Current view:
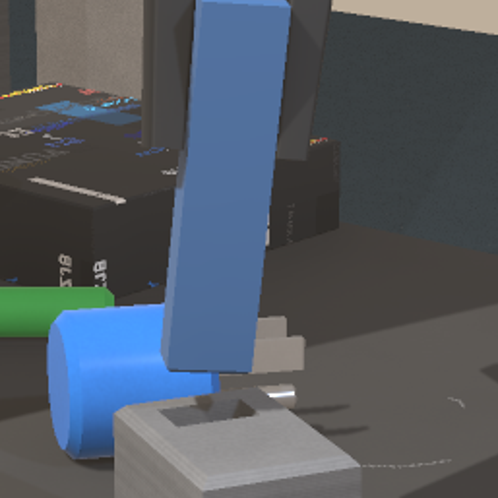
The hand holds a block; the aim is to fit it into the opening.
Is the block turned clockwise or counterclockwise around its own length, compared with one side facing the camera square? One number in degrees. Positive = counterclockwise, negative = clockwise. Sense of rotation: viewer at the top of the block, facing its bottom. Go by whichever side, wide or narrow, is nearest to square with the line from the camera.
+11

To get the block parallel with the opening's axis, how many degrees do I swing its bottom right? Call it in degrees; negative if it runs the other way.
+5

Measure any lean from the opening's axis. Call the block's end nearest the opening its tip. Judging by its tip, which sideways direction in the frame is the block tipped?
Left

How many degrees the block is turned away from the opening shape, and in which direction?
14° clockwise

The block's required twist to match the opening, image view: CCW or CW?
CCW

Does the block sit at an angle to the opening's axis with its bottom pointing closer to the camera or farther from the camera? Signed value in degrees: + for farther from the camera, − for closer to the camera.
+1

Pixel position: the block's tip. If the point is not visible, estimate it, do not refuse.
[205, 365]

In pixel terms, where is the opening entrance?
[208, 412]

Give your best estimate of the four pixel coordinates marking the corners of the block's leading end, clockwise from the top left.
[164, 357], [239, 360], [246, 374], [170, 371]

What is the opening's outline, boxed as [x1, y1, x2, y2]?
[157, 398, 260, 427]

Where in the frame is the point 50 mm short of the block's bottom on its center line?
[235, 69]

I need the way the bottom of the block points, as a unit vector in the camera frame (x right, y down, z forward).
[-0.10, 0.95, 0.29]

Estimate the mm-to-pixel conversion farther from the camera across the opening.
2.1

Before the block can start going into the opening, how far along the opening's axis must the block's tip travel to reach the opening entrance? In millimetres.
8 mm

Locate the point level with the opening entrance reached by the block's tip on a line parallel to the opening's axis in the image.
[205, 410]

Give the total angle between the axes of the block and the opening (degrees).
5°
